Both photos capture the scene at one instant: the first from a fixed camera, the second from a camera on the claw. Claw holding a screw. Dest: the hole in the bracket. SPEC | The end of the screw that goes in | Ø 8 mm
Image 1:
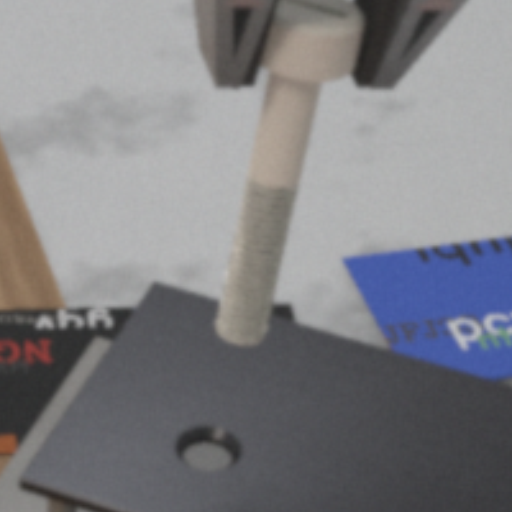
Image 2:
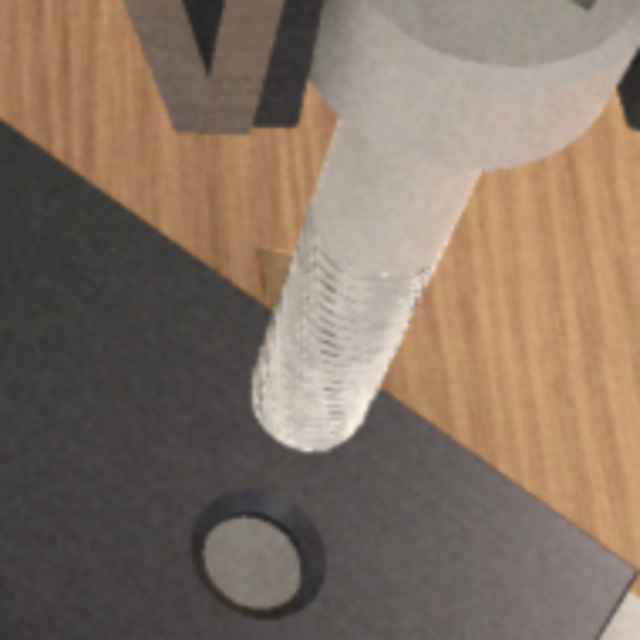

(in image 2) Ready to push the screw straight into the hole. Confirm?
Not yet. Swing the screw's upper end 7° to the right and 4° toward the top of the picture, pivoting on its tip. Shift the screw 2.7 mm to the right and 1.3 mm toward the bottom of the picture. Then slide it straight in.
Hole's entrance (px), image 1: [208, 448]
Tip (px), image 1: [240, 331]
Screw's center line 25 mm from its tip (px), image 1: [271, 186]
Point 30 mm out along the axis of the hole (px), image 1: [224, 300]
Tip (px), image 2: [307, 398]
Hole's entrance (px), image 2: [258, 553]
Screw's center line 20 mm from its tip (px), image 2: [359, 269]
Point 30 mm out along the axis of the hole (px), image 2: [370, 381]
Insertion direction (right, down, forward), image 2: [-0.11, 0.54, 0.84]
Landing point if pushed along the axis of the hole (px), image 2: [224, 536]
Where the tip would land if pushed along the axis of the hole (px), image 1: [226, 451]

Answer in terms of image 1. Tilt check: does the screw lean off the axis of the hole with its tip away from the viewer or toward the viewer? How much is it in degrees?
7° toward

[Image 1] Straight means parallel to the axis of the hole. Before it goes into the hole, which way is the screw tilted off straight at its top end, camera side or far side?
Far side

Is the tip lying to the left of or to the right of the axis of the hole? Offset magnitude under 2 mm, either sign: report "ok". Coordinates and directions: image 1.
Right

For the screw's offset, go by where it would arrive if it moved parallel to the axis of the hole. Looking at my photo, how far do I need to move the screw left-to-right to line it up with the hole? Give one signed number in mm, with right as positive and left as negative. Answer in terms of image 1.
-3.0 mm
